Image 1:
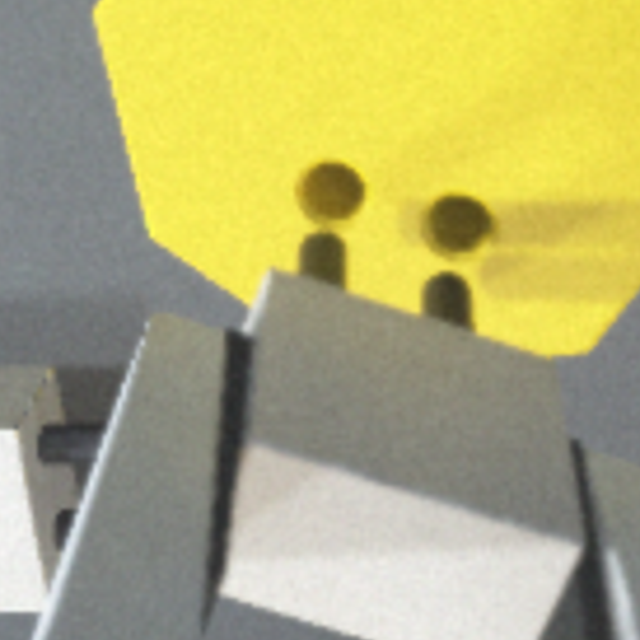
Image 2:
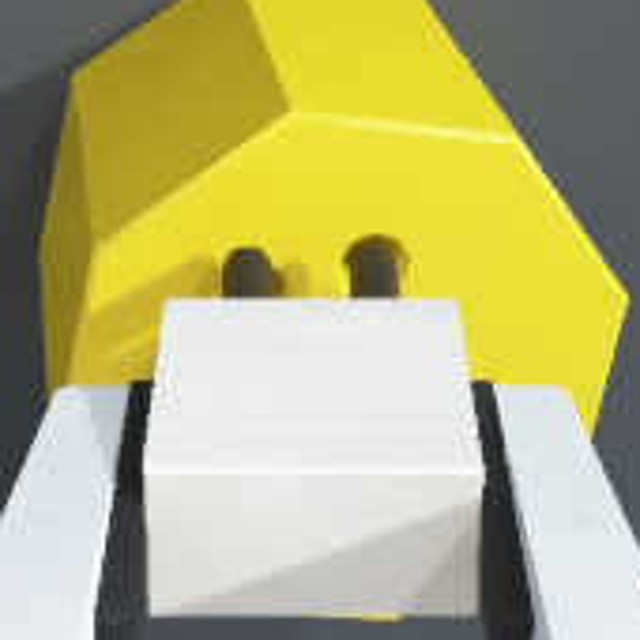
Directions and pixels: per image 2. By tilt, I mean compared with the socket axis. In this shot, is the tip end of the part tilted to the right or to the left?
It's tilted to the right.
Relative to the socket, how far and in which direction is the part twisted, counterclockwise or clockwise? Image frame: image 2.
It's twisted 10° clockwise.
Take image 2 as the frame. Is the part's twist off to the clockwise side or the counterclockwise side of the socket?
clockwise
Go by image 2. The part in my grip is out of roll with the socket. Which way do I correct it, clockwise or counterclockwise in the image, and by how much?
Counterclockwise, by 10°.
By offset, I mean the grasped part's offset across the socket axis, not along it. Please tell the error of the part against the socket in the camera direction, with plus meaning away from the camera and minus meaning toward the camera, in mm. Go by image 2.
-4.2 mm
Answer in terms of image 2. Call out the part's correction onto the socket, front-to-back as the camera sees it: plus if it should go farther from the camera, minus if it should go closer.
+4.2 mm
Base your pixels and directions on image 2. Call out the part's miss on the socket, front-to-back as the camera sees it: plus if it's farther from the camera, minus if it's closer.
-4.2 mm
